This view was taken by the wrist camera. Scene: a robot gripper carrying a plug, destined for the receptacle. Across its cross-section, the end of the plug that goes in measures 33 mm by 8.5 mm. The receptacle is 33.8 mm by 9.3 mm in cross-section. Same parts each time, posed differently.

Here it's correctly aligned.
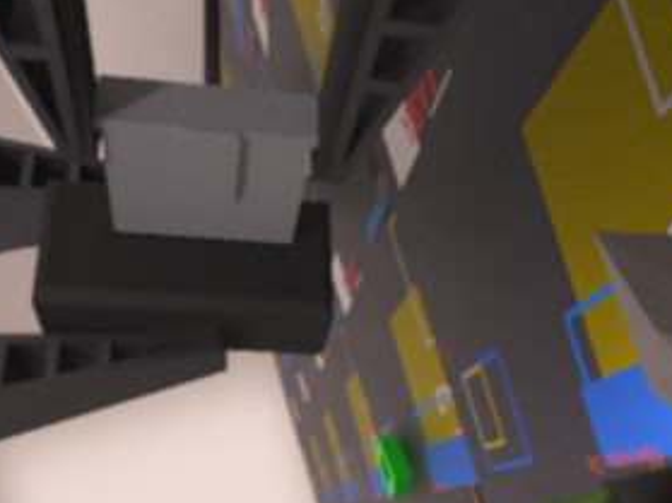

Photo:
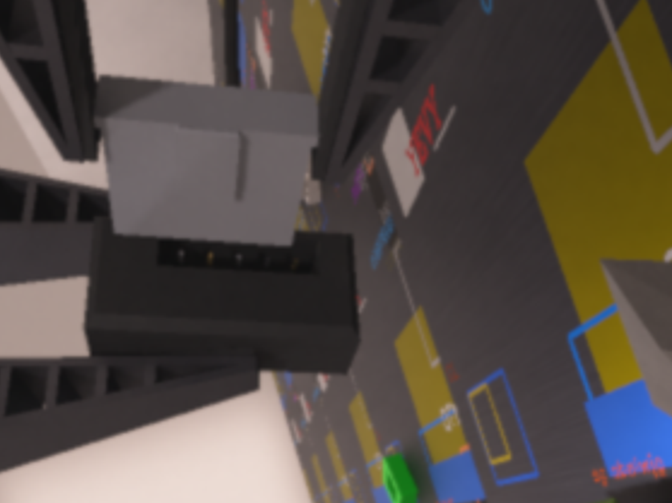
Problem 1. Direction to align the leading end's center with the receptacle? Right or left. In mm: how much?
7.4 mm right
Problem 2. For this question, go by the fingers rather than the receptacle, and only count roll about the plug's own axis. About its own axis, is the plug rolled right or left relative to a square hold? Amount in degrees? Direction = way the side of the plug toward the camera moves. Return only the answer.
0 degrees
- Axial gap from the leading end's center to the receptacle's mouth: 11.3 mm

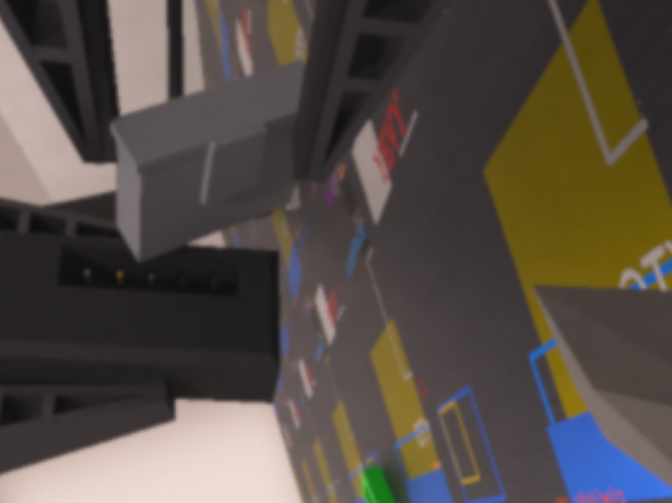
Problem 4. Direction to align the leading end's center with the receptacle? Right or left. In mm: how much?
10.6 mm left
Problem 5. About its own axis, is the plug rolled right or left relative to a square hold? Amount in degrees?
31 degrees right
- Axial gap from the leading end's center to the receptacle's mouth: 4.6 mm

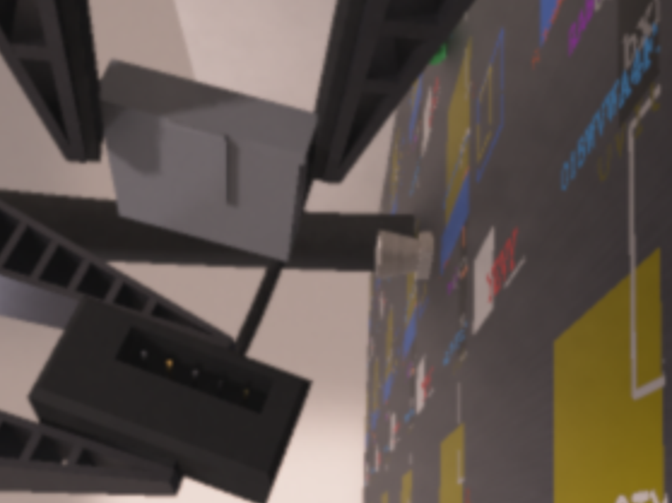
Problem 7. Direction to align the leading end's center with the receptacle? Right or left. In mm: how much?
1.9 mm left
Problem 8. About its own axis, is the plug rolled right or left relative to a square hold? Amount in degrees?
16 degrees left
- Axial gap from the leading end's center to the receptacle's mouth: 27.7 mm

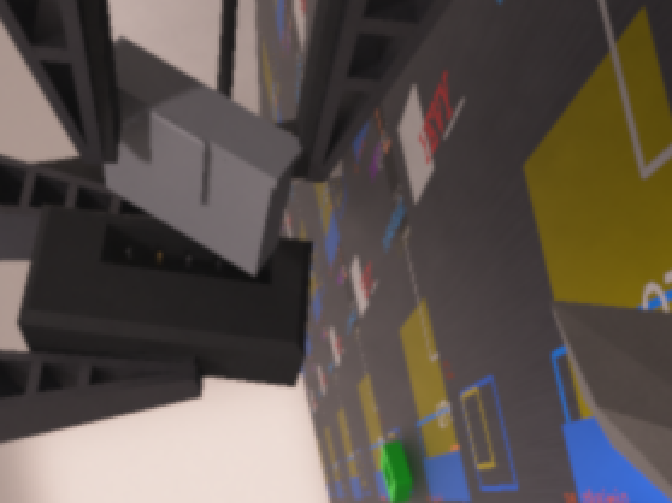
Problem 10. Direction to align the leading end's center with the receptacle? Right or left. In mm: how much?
0.6 mm left
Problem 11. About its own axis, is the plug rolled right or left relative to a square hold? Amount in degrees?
31 degrees left
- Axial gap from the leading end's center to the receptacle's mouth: 7.6 mm

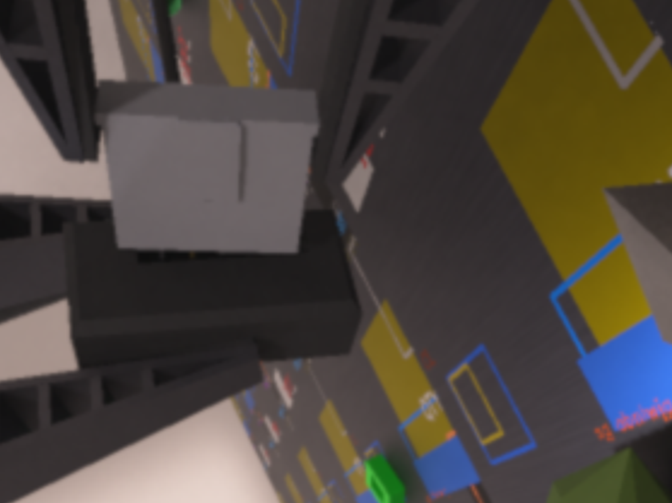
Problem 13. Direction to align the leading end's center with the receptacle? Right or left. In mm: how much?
2.7 mm right
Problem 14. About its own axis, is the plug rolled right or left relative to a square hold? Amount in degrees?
1 degree right
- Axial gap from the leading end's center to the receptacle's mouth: 4.3 mm

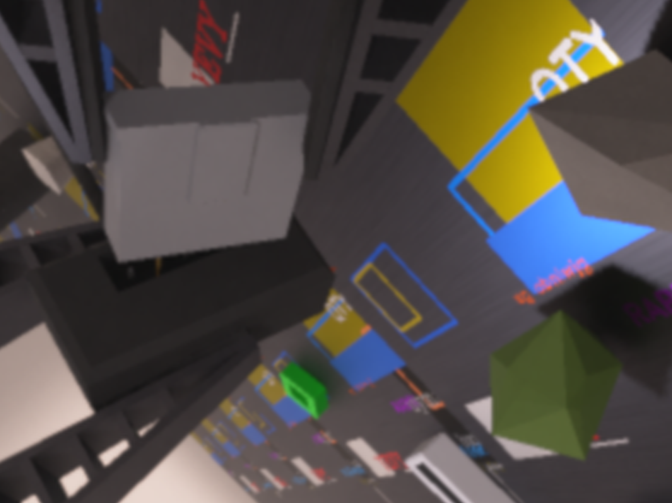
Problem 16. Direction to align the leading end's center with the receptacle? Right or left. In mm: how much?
2.4 mm left
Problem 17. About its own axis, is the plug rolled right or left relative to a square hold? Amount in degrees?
22 degrees right
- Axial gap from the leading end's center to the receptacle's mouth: 7.8 mm

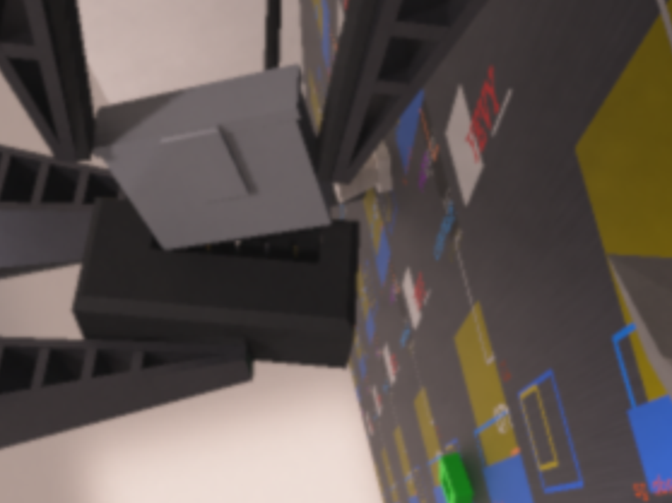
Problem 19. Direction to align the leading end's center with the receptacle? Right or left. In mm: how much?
2.0 mm left
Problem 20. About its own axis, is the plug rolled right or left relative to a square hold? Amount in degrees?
3 degrees left
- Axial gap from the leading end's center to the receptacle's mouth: 7.9 mm
